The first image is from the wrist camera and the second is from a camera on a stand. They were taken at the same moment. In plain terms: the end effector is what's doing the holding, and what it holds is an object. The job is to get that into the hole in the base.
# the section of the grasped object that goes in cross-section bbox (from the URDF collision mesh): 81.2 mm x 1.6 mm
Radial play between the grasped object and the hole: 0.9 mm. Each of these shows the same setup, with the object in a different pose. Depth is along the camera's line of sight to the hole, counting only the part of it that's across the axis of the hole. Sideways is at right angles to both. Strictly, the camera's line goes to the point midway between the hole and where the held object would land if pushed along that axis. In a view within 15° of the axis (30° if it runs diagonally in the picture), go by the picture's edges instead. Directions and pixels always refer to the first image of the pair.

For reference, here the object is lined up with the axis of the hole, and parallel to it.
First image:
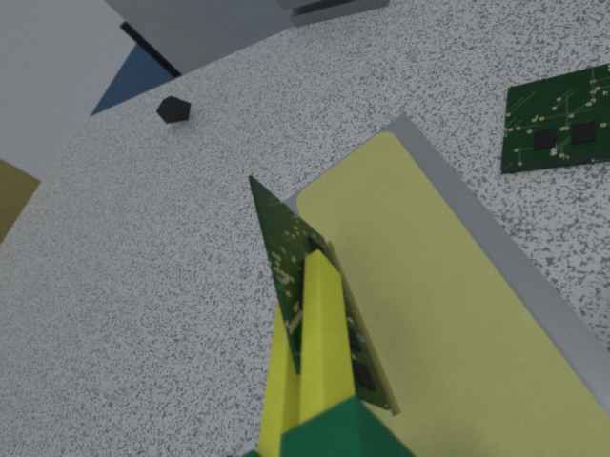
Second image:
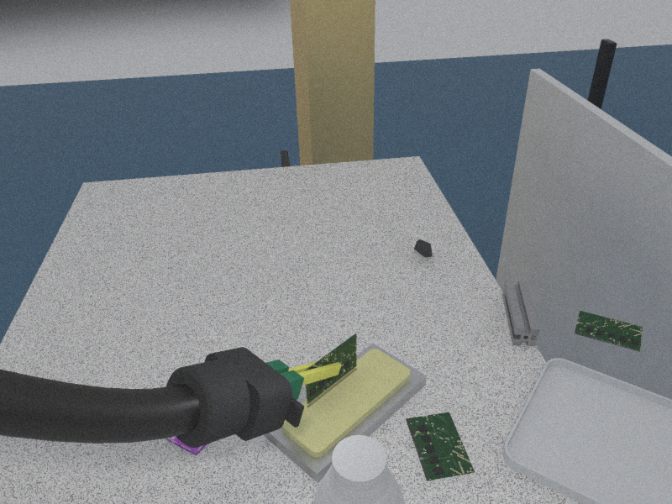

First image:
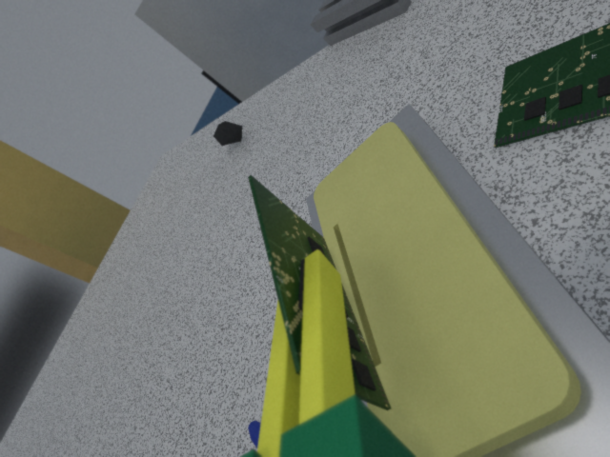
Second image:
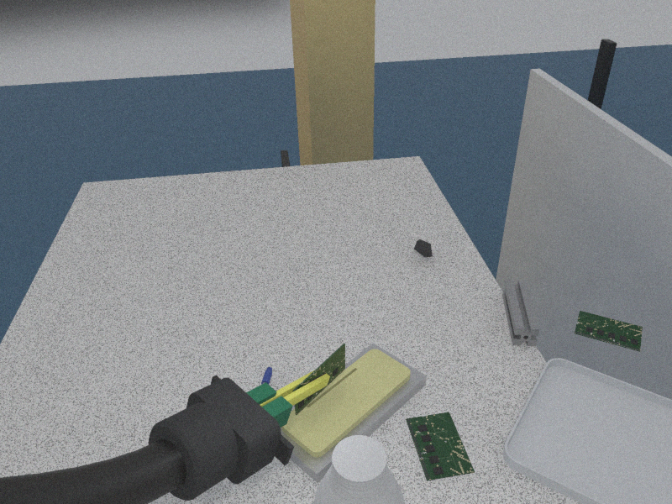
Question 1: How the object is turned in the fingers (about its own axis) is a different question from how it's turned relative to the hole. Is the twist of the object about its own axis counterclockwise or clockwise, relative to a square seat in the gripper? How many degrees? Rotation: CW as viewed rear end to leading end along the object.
0°

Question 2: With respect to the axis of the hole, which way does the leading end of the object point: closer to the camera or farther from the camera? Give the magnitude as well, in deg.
12° farther

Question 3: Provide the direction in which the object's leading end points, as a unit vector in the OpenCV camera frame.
[0.57, 0.48, 0.67]

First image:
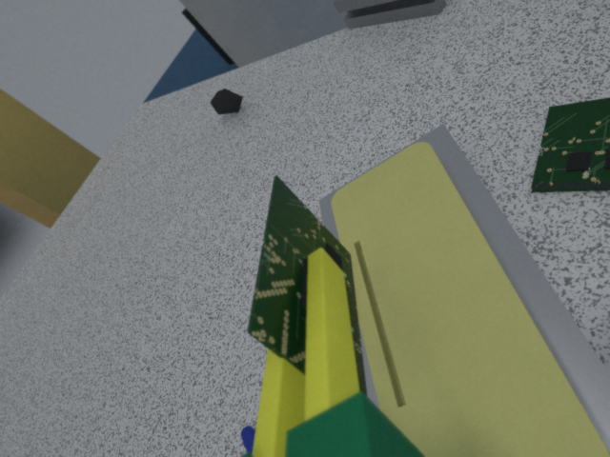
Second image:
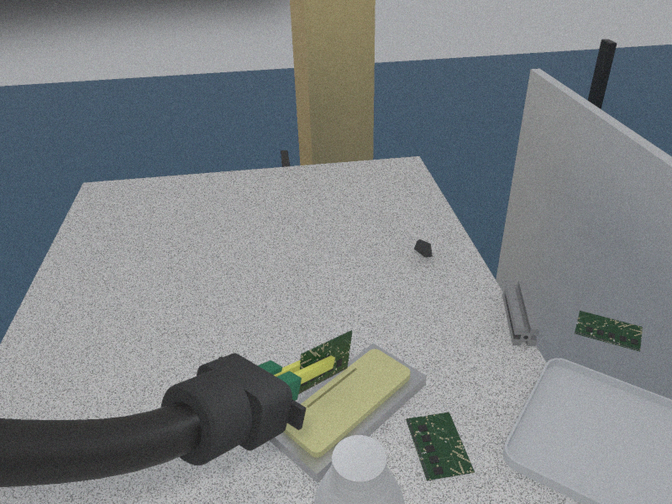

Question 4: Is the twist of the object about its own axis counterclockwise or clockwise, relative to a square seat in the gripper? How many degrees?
6° clockwise

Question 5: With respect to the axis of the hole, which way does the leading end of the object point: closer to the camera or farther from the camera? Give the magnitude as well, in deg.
12° closer

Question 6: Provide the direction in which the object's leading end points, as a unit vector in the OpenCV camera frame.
[0.63, 0.65, 0.44]

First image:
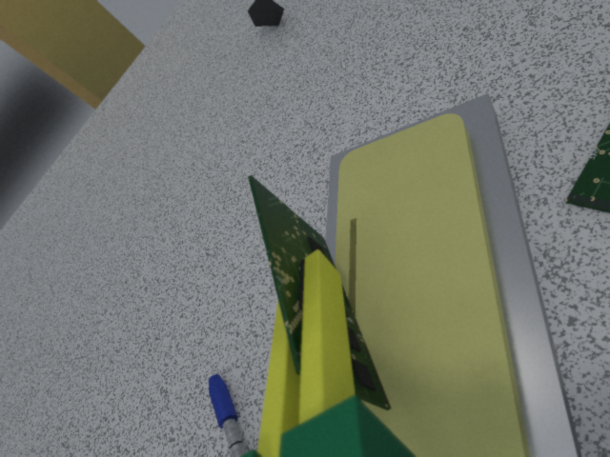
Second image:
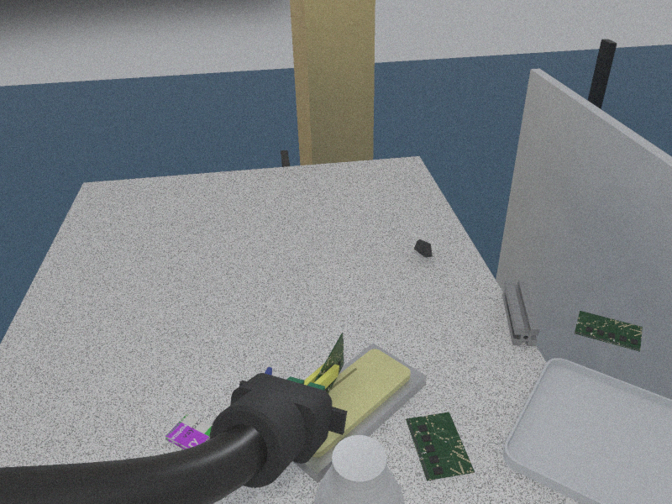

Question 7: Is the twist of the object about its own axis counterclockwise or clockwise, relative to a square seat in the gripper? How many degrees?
0°

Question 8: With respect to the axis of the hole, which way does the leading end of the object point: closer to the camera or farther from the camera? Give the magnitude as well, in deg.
0°

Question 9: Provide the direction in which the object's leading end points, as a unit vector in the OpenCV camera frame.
[0.57, 0.48, 0.67]
